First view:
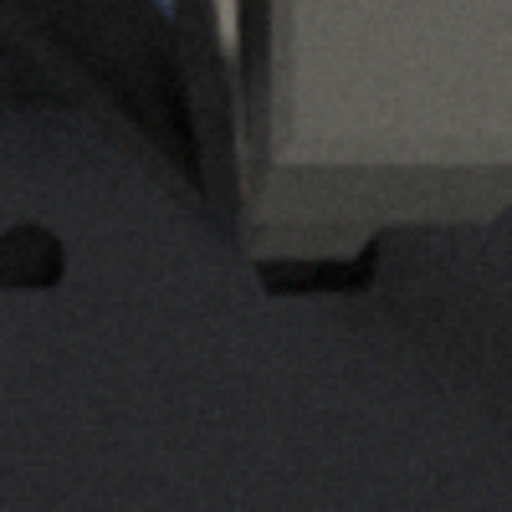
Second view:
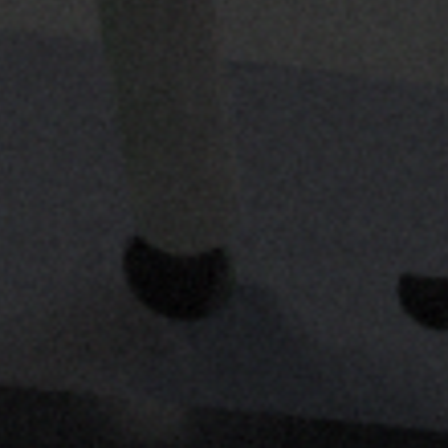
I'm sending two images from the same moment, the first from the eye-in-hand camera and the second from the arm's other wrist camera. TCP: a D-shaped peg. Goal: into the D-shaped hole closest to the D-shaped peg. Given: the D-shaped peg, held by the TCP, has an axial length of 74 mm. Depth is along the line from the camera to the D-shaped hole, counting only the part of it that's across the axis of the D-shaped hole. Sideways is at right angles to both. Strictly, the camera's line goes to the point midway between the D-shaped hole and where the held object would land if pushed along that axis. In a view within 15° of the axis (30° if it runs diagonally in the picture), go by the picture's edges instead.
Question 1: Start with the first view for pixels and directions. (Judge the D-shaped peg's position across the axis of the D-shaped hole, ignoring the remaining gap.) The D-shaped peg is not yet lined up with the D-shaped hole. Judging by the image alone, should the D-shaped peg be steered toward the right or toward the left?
Toward the left
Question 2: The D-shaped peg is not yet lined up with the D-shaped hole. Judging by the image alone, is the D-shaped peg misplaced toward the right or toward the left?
Toward the right
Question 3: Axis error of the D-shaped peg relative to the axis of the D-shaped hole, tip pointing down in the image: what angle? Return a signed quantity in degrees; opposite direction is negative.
-6
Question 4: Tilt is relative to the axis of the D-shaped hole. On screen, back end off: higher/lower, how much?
Lower, 6°
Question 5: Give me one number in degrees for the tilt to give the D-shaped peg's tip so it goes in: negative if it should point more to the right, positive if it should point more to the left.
-18°
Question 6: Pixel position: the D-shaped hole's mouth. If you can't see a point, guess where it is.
(313, 254)
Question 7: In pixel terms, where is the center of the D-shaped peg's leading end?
(301, 223)
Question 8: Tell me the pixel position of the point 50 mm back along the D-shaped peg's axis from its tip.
(364, 109)
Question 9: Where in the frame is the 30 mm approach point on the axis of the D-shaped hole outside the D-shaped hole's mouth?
(199, 155)
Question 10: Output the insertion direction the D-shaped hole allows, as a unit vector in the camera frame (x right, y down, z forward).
[0.24, 0.24, 0.94]
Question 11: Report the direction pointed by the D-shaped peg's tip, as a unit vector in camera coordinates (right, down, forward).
[-0.07, 0.14, 0.99]
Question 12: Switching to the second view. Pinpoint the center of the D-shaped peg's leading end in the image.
(187, 208)
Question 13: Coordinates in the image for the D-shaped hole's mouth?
(178, 266)
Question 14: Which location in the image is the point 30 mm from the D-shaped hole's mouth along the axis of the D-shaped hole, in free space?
(270, 85)
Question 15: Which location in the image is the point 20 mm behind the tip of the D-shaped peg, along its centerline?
(165, 55)
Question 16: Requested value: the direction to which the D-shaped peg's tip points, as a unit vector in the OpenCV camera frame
[0.13, 0.71, 0.70]
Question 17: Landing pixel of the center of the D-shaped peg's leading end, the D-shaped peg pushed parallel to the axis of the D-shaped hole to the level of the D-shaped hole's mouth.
(160, 264)
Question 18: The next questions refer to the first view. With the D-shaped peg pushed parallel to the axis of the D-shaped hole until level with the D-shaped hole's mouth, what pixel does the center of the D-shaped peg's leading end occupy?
(335, 253)
